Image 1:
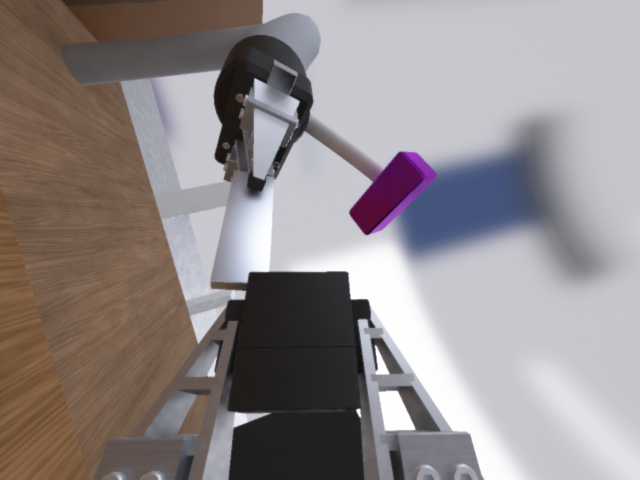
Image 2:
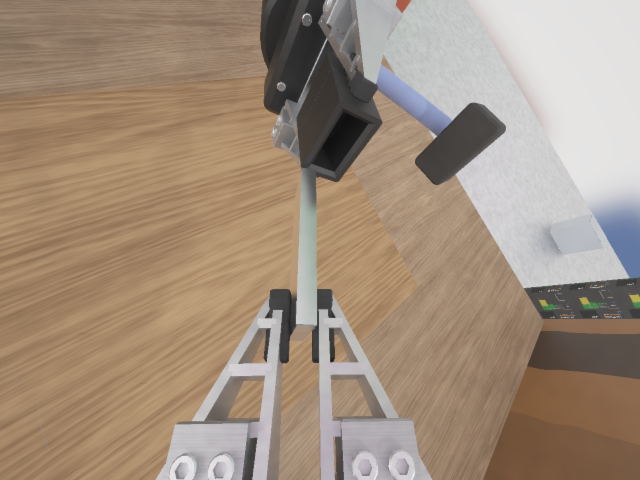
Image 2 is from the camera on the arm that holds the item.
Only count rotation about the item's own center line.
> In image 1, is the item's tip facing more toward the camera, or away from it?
toward
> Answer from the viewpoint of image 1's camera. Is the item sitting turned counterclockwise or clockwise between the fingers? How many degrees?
12.4 deg counterclockwise
